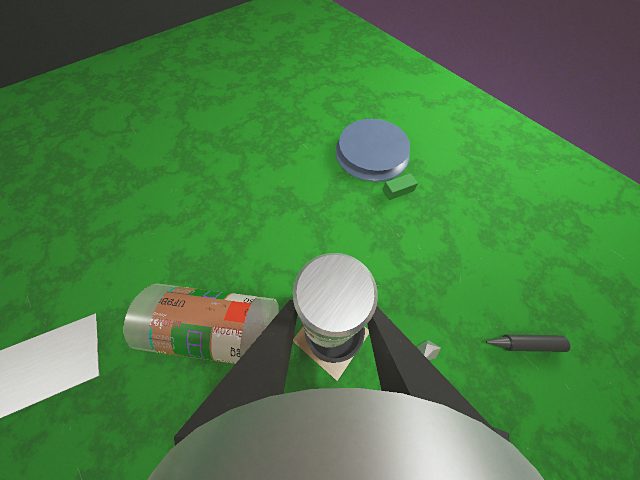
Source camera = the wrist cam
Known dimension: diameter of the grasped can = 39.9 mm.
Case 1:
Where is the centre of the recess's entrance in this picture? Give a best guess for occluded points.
x=334, y=329

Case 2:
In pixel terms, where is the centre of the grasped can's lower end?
x=328, y=319

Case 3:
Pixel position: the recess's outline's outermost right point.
x=361, y=329

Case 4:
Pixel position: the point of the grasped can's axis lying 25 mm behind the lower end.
x=330, y=313

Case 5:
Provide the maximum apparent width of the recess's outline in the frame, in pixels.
56 px

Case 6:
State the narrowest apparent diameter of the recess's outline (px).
52 px

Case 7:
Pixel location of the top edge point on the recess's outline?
x=334, y=302

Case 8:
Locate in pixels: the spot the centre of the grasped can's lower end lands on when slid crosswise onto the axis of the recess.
x=337, y=323

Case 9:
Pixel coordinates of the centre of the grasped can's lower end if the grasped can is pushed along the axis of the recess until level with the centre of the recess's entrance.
x=327, y=325

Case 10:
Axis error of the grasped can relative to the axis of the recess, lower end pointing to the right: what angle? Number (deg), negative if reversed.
0

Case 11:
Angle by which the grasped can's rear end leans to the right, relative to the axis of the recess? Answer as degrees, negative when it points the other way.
0

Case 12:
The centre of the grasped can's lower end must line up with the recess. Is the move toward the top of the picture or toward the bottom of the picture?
Down

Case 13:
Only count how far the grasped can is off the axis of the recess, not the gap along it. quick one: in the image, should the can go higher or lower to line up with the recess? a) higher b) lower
b

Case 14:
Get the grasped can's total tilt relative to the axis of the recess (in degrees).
0°
